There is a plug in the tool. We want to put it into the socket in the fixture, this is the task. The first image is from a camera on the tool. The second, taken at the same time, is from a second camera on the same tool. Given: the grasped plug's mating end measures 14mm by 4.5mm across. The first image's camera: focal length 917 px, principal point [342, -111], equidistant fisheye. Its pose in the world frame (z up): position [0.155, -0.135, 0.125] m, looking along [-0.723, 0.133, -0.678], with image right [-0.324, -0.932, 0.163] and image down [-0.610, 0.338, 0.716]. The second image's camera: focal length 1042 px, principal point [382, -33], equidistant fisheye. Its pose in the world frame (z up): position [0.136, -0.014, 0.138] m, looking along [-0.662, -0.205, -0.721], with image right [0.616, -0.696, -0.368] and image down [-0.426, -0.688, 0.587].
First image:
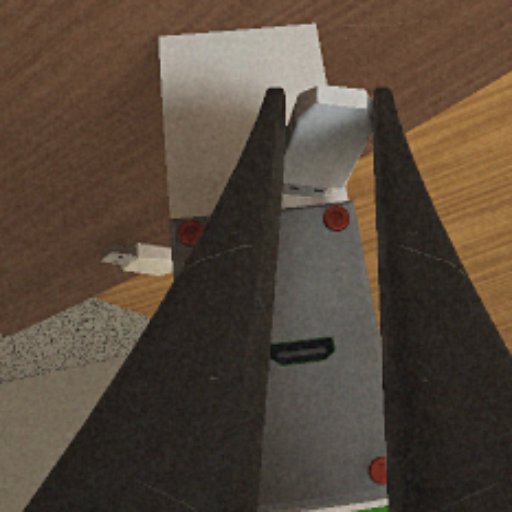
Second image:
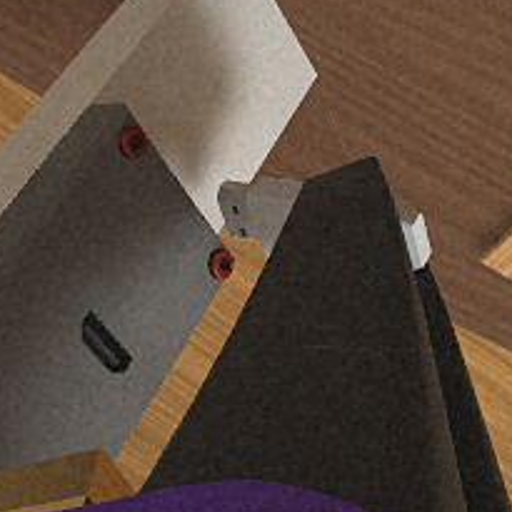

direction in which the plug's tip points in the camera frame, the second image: [-0.89, -0.01, 0.46]
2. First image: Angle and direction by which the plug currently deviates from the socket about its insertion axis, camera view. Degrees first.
9° clockwise
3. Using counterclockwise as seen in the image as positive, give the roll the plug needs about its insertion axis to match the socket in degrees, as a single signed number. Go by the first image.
9
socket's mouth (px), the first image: [302, 351]
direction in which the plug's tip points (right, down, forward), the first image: [-0.22, 0.69, 0.69]
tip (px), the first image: [303, 188]
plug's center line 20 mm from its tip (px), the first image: [319, 151]
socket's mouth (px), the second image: [104, 346]
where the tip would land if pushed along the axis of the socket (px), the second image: [220, 211]
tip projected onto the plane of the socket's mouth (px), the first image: [303, 192]
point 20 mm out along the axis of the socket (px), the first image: [304, 327]
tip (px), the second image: [228, 212]
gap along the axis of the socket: 2.2 mm
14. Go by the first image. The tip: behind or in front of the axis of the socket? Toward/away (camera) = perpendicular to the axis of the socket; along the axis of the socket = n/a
behind
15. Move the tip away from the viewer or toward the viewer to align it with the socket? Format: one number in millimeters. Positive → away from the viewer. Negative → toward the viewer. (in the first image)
-42.0
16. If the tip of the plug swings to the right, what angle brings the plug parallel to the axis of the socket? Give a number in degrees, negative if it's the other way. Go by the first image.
9
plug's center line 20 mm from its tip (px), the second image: [309, 224]
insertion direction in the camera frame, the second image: [-0.84, 0.12, 0.53]
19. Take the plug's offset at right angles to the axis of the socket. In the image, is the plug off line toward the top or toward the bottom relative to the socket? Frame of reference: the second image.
Toward the top
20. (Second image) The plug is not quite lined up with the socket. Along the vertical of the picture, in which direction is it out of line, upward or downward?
Upward
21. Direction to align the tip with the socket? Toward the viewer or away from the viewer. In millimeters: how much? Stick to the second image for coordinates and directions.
30.0 mm toward
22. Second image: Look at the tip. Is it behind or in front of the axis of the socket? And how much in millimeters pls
30.0 mm behind
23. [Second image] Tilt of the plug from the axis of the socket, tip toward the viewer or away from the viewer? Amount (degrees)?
7° toward
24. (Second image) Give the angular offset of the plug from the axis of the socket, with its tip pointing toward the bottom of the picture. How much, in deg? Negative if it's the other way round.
-6
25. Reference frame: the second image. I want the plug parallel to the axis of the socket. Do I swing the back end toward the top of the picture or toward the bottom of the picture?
up
